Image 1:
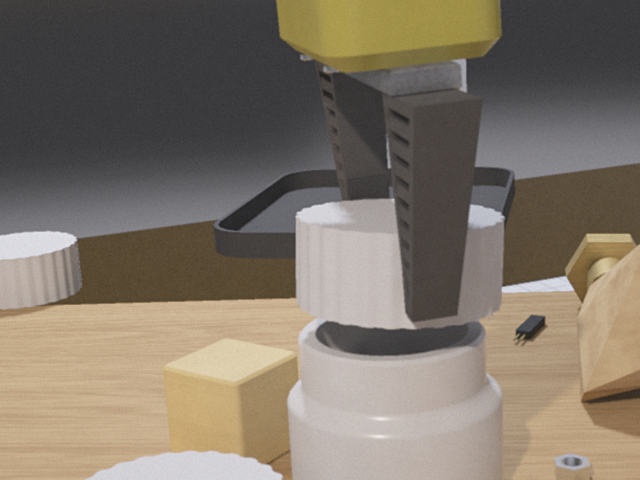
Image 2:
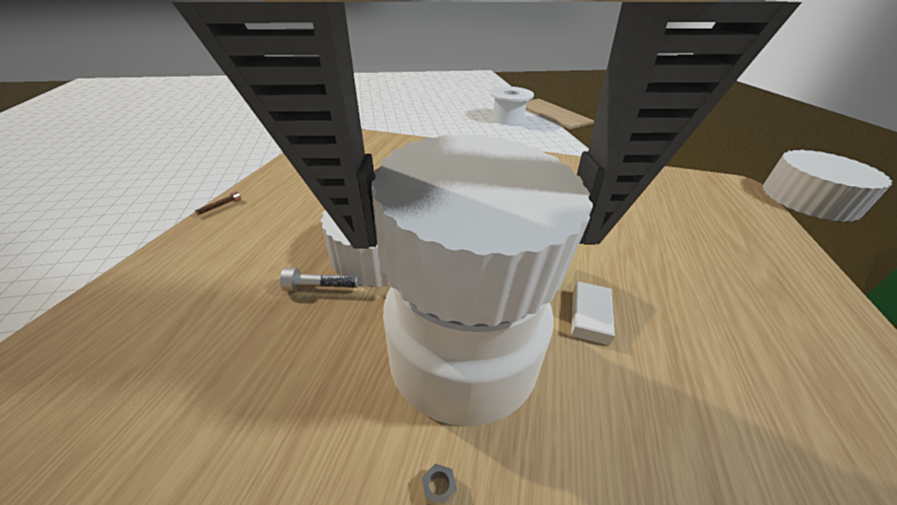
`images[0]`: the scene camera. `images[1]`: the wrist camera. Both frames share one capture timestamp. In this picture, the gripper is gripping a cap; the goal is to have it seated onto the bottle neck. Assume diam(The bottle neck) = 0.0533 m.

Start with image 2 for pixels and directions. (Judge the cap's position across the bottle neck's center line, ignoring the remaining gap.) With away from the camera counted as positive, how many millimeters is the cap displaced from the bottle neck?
-2.2 mm
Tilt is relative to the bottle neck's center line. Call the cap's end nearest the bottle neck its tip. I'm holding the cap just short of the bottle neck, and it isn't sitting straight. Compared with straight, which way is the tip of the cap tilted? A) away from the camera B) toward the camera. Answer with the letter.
A
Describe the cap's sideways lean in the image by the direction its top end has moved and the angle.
Right, 2°
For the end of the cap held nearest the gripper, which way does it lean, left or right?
right
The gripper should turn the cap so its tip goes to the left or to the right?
So the tip goes to the right.
